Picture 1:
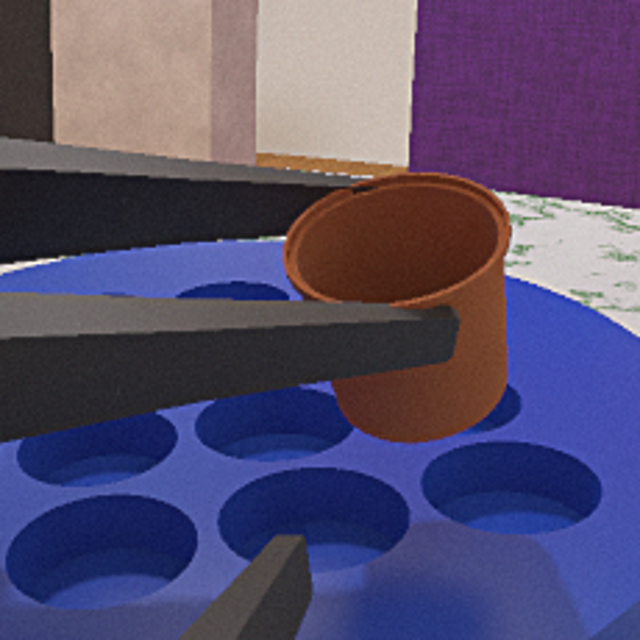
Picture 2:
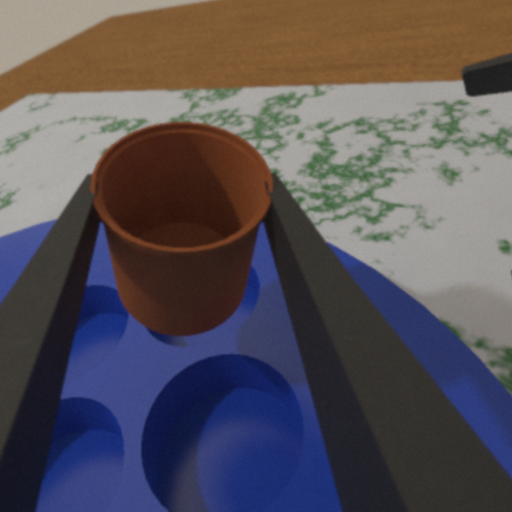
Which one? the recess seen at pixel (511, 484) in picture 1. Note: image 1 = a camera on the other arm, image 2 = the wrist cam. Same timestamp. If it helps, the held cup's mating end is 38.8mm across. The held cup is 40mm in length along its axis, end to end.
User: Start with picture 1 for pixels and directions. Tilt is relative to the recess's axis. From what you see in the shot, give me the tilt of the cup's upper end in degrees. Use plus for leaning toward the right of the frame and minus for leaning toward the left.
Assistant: -7.7°

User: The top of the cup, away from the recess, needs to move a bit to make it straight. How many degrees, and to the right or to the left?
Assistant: 7.7° to the right

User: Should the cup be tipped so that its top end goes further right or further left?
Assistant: right

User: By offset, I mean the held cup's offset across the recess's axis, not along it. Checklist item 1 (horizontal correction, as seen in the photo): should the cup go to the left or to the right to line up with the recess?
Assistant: Right

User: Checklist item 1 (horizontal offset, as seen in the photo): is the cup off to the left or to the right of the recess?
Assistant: Left

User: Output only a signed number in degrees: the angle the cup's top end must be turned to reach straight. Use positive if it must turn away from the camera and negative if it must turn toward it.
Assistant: 19.6

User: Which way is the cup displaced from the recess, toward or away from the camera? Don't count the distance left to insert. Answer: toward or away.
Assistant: toward

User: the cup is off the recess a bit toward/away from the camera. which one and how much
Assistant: toward, 9.5 mm

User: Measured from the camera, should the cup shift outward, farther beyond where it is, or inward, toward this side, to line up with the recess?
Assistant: Outward
